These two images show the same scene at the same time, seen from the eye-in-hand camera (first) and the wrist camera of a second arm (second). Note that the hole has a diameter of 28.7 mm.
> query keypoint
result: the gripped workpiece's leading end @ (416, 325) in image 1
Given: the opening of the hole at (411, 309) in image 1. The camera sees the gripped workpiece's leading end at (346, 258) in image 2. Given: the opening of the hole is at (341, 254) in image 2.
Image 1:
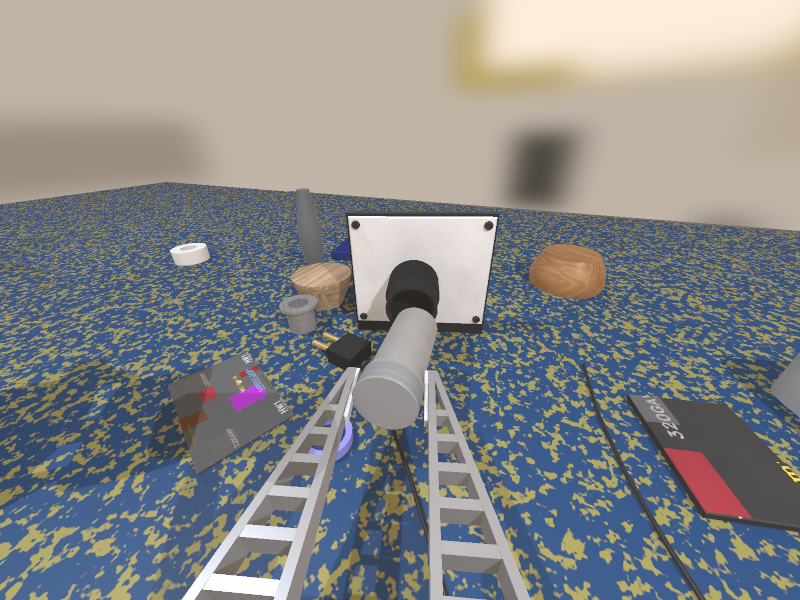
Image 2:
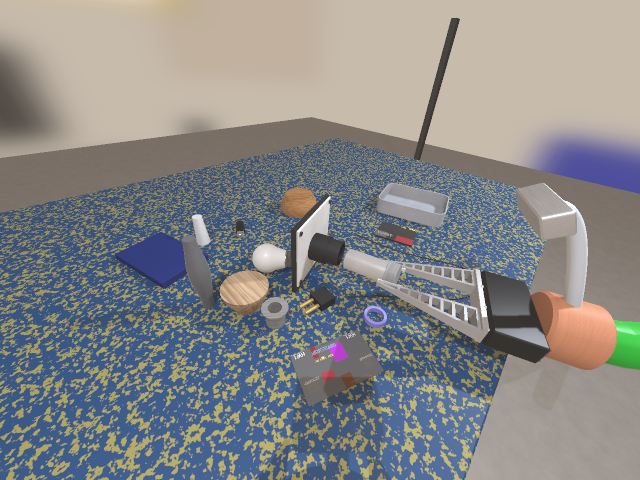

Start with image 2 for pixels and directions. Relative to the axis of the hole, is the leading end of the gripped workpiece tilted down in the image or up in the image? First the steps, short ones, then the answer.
Leading end at (346, 258)
50 mm back along its center line: (381, 270)
If it were straight, that would be at (382, 268)
The difference has a component of 2.4 px down in the image
At about 0.76 px/mm, that's 2.4 / 0.76 = 3.2 mm
Its tail end leans asin(3.2 / 50) = 4° that way, so its leading end points up in the image
So: up

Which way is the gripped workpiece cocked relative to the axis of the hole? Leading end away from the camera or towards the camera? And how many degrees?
away, 10°

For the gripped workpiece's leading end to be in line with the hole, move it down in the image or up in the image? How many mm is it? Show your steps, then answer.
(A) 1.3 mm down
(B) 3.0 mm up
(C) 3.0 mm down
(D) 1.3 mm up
Leading end at (346, 258), hole at (341, 254)
Gap along the axis ≈ 8.0 mm
Pushed straight in, it lands at (341, 256)
Its miss has a component of 2.2 px down in the image
Scale that way ≈ 0.73 px/mm
Offset = 2.2 / 0.73 = 3.0 mm
So: B

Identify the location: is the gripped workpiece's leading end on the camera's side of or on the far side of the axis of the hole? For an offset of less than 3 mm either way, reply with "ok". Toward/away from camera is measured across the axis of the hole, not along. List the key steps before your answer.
Image 2: leading end at (346, 258), hole at (341, 254)
Image 1: leading end at (416, 325), hole at (411, 309)
Let g be the gap along the axis, d the offset away from image 2's camera, and s the offset downward in image 2
s ≈ 3.0 mm
In image 2 it looks 9.3 mm out along the axis: 0.98 g + 0.19 d = 9.3
In image 1 it looks 4.1 mm across the axis (right is positive): 0.81 d - 0.58 s = 4.1
Solving: g = 8.1 mm, d = 7.2 mm
So: far side
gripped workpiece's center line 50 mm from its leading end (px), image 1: (396, 373)
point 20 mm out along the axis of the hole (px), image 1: (410, 327)
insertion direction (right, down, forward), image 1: [0.08, -0.49, 0.87]
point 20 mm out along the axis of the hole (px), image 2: (355, 258)
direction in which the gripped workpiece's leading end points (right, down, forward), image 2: [-0.84, -0.30, 0.45]
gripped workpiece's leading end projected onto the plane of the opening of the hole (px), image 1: (416, 318)
